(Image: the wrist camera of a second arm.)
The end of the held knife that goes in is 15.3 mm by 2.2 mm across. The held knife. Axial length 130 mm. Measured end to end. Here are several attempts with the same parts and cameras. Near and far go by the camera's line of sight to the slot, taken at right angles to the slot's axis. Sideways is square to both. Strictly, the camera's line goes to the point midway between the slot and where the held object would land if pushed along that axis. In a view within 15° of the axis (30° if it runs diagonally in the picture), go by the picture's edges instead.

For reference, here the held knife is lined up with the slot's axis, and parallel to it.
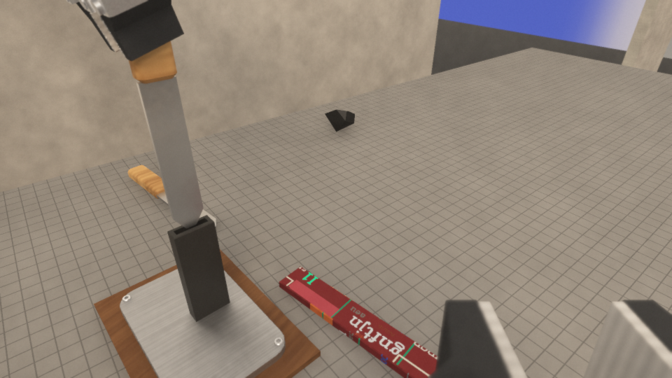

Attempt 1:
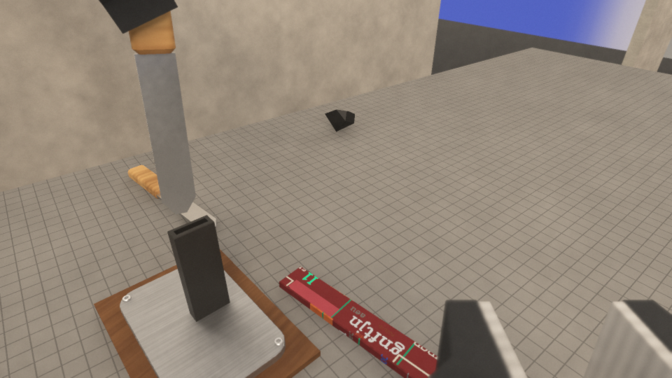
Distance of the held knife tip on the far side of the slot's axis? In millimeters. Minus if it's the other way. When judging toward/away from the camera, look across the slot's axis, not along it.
-0.9
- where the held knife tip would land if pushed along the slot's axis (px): (185, 228)

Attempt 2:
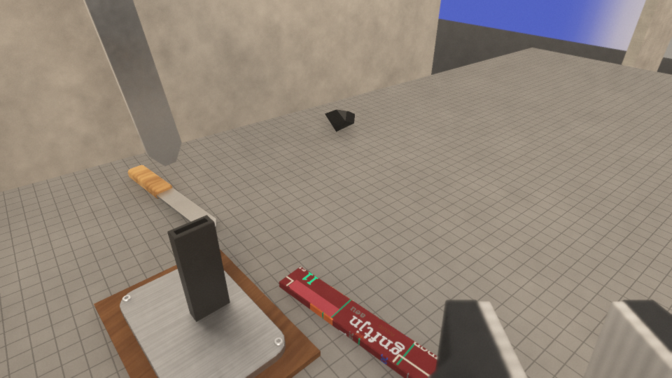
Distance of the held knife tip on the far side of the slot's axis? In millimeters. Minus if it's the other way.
-0.6
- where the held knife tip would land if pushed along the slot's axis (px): (185, 228)

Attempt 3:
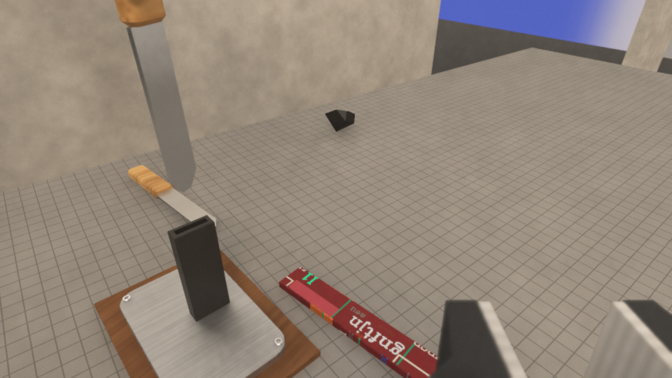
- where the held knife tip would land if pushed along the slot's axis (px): (195, 225)

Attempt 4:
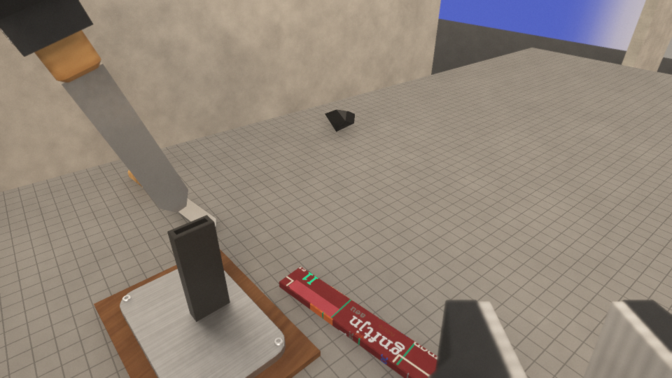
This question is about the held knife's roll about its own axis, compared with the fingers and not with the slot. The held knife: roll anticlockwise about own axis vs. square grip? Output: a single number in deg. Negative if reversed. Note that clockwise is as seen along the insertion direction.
-2
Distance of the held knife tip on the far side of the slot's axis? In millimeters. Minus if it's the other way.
-0.8
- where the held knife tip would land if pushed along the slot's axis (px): (186, 228)

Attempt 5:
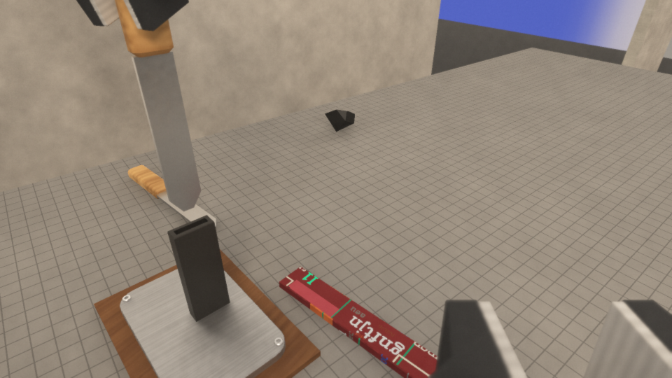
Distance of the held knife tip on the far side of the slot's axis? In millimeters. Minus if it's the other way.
+0.2
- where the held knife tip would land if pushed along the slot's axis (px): (192, 225)

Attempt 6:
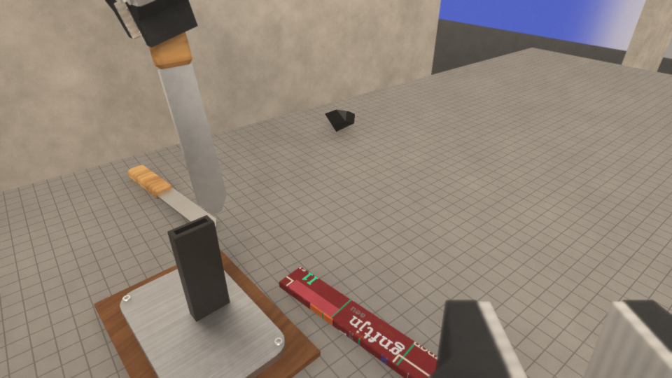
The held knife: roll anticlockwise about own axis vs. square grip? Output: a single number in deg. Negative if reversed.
0
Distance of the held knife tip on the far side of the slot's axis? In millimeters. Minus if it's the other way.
+5.5
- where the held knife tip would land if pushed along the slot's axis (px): (216, 214)

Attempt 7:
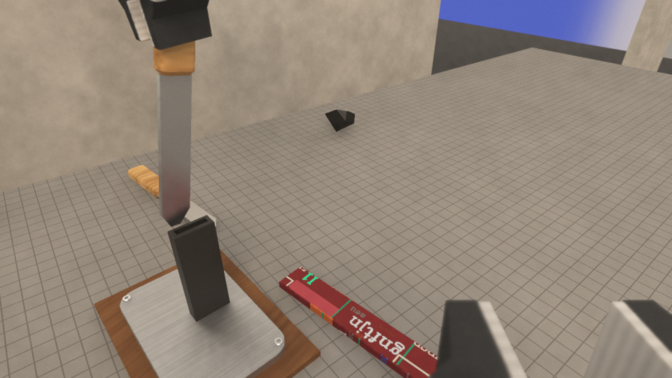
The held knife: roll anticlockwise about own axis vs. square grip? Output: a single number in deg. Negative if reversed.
+11
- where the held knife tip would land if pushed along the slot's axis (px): (175, 226)
